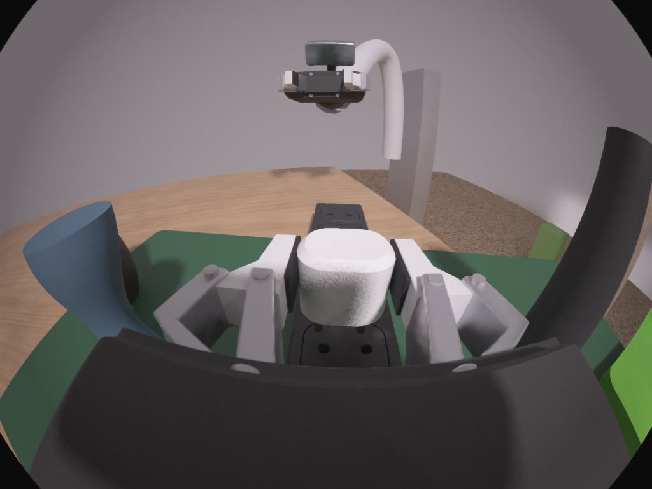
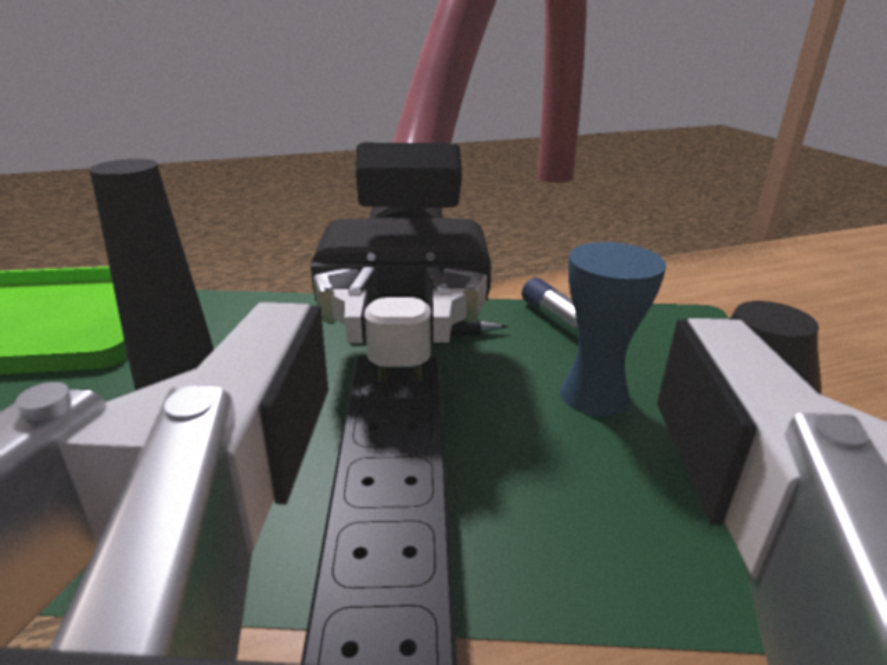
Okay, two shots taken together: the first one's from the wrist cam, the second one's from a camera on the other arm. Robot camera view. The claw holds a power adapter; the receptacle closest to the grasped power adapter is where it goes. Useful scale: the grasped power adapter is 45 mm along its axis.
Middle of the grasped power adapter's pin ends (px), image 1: [339, 330]
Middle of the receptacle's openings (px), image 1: [345, 349]
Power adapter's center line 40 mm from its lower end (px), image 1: [346, 255]
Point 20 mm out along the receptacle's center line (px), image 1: [349, 319]
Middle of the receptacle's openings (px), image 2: [395, 382]
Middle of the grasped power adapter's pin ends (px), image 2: [400, 381]
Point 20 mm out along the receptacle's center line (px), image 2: [394, 351]
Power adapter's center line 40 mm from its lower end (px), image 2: [397, 315]
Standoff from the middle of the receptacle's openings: 5.3 mm
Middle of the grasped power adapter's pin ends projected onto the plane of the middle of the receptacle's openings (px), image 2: [400, 389]
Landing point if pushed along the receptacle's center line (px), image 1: [338, 337]

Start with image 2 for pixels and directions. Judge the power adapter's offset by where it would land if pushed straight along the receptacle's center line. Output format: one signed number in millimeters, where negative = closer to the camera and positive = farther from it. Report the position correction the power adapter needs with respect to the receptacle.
6.9

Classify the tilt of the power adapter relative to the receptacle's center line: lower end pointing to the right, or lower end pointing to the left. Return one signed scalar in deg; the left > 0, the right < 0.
0

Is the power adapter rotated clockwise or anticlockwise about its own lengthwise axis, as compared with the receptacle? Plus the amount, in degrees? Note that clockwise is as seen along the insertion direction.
0°

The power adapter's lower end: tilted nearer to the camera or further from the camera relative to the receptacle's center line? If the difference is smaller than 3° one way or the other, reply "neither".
neither
